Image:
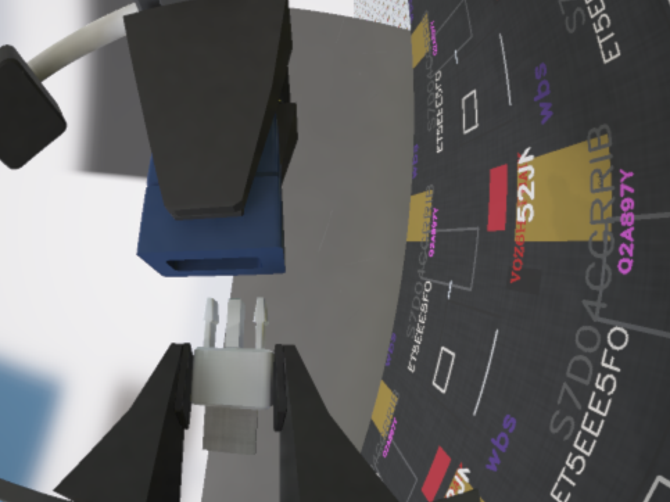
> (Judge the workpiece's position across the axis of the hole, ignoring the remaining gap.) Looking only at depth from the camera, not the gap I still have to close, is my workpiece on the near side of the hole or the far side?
It's on the far side.
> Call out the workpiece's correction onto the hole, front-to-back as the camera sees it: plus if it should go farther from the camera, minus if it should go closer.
-34.6 mm
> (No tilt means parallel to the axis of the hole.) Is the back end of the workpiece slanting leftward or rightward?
It slants leftward.
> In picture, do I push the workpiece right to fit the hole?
No
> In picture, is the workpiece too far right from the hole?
Yes
